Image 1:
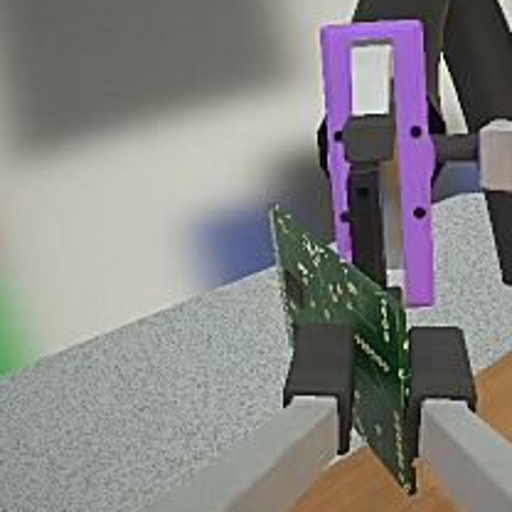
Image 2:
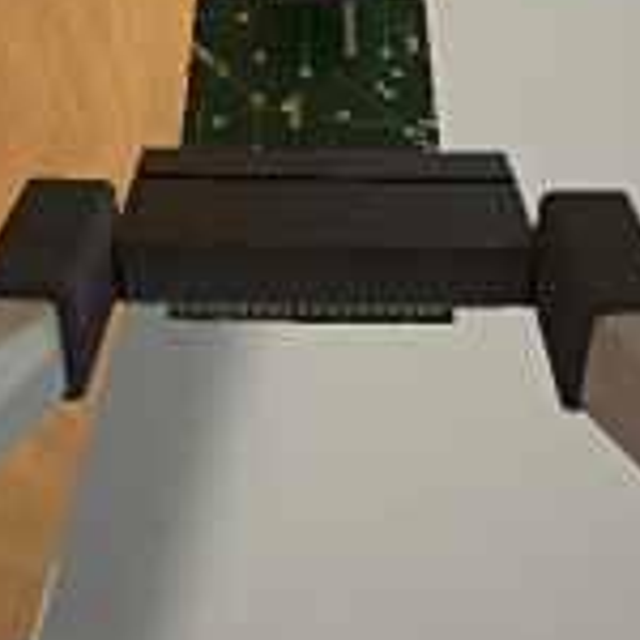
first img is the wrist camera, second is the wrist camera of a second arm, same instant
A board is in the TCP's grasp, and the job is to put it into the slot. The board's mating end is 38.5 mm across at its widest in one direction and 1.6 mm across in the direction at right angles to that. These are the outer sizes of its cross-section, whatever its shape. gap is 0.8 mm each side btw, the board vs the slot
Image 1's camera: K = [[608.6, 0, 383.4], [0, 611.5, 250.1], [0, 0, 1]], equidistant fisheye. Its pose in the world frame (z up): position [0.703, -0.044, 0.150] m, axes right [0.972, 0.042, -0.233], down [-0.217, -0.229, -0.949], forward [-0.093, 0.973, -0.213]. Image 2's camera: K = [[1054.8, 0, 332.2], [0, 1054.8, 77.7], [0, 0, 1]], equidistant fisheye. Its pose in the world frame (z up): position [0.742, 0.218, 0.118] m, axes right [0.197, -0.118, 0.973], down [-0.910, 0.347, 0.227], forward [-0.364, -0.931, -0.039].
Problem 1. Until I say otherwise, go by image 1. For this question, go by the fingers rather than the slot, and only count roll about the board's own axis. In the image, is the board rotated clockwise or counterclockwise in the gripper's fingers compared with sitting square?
counterclockwise
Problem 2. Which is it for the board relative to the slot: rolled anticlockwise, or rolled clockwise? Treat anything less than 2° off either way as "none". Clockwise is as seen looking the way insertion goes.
none
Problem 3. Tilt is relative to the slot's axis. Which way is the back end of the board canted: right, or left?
It's canted right.
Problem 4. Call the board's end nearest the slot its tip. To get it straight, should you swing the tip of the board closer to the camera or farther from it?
closer
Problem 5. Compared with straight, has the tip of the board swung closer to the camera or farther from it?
farther
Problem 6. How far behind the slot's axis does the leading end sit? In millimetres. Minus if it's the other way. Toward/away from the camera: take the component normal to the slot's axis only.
8.5
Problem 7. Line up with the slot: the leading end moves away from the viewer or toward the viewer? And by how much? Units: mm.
toward, 8.5 mm
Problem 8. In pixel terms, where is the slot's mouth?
(368, 265)
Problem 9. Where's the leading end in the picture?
(280, 276)
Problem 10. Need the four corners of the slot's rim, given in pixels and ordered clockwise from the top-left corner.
(355, 188), (368, 187), (379, 335), (367, 336)
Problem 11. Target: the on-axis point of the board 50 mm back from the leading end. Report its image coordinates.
(365, 368)
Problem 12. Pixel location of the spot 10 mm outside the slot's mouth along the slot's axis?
(366, 281)
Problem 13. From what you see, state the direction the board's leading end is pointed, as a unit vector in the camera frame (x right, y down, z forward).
[-0.46, -0.30, 0.84]
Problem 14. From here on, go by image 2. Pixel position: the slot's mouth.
(324, 177)
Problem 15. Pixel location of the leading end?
(311, 321)
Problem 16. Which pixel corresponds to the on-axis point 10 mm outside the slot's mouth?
(324, 142)
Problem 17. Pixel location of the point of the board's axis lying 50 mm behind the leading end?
(310, 42)
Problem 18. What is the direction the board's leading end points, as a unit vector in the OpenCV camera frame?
[0.02, 0.76, -0.65]
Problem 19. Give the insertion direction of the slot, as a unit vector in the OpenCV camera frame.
[0.02, 0.37, -0.93]
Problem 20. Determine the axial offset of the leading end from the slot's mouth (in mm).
1.1 mm
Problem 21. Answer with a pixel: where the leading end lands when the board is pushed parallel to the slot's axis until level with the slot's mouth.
(311, 326)
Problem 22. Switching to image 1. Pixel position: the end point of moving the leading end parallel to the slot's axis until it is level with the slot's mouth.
(281, 274)
